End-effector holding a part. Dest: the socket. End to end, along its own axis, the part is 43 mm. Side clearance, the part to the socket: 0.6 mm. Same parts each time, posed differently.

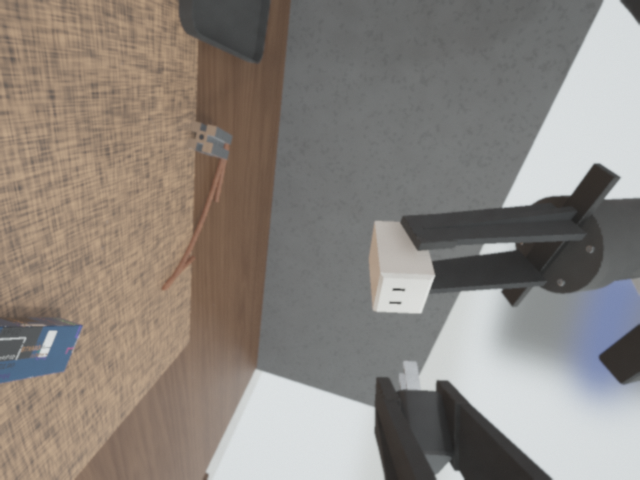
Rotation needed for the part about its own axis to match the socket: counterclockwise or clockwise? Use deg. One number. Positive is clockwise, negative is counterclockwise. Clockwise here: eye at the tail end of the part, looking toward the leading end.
0

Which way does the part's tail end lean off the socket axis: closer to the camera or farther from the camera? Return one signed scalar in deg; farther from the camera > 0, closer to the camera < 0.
0

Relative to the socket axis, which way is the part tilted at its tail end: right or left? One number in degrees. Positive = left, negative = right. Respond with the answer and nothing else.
0

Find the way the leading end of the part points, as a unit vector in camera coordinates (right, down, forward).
[0.04, -0.69, 0.73]

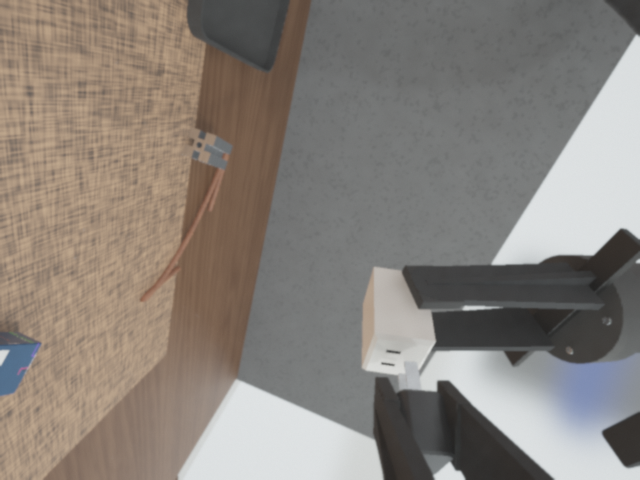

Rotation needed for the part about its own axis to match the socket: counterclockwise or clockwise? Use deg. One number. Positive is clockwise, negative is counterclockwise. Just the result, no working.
1

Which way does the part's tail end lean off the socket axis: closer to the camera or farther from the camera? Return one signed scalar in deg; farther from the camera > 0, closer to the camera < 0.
2

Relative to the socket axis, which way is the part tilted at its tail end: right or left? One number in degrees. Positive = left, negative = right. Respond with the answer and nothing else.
-3

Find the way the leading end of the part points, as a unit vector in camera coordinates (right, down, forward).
[0.04, -0.69, 0.73]

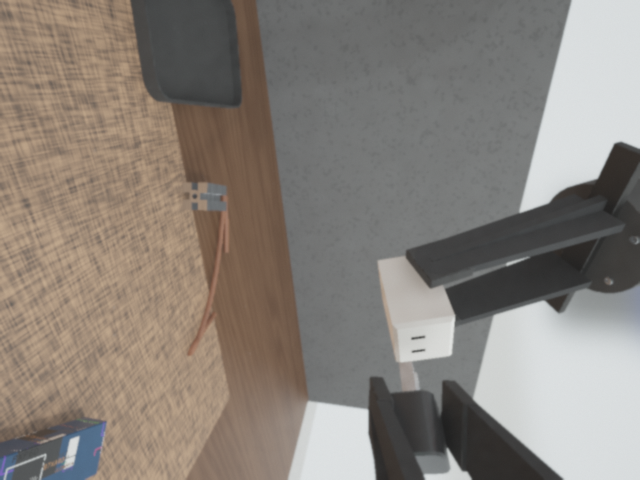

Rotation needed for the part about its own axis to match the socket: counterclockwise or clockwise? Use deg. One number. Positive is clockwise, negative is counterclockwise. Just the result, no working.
10

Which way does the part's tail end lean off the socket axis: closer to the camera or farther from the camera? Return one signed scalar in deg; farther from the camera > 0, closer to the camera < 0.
2

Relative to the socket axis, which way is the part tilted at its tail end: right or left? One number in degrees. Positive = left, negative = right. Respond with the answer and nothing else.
5

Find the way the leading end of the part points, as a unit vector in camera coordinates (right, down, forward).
[0.04, -0.70, 0.71]
